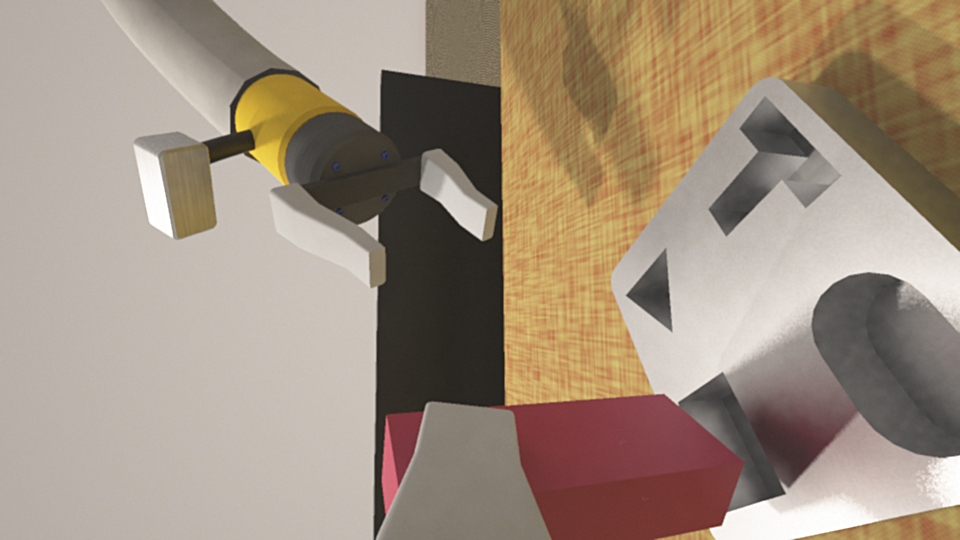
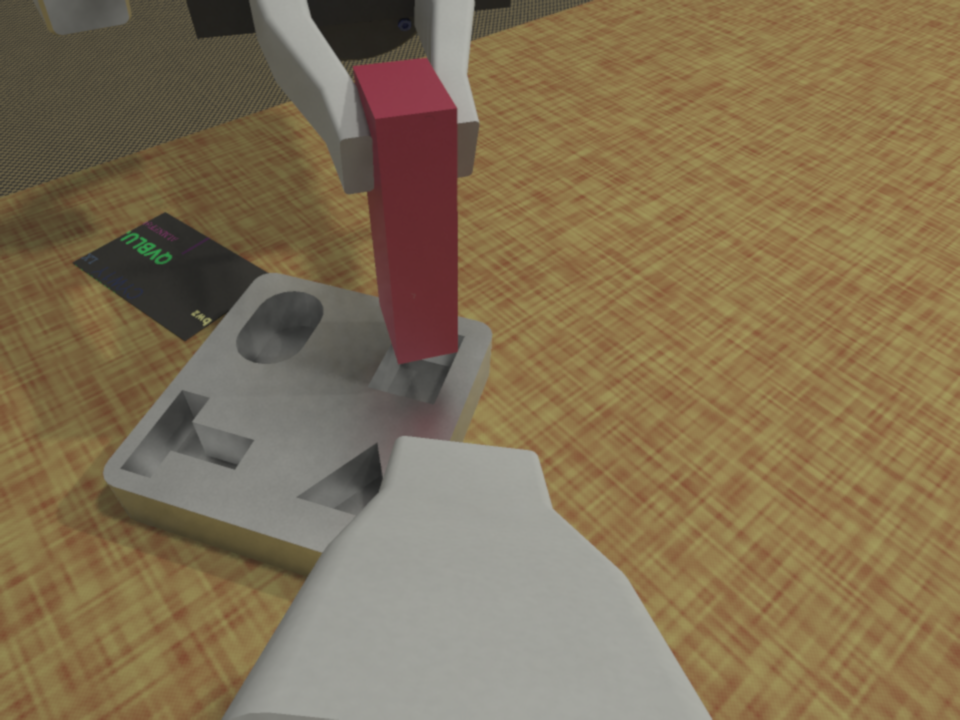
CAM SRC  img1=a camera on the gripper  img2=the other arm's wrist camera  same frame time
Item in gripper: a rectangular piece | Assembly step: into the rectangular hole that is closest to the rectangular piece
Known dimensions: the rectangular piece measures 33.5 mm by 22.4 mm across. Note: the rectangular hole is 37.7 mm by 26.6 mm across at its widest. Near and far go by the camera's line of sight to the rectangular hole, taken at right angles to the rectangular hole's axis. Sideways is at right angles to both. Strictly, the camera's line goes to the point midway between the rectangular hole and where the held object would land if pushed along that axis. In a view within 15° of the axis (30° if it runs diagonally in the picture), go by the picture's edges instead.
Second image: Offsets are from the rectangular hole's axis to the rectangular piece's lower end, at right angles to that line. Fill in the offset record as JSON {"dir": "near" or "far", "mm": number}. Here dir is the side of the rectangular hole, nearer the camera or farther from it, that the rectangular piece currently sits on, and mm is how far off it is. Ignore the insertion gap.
{"dir": "far", "mm": 2.8}

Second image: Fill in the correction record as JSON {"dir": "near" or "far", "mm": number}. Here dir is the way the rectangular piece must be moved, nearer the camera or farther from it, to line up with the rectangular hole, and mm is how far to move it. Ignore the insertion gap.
{"dir": "near", "mm": 2.8}

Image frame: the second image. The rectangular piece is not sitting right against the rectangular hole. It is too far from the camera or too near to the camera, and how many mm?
Too far from the camera, by 2.8 mm.

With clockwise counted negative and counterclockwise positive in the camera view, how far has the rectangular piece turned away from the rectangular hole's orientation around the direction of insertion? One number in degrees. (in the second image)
+34°

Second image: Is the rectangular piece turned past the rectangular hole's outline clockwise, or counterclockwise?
counterclockwise
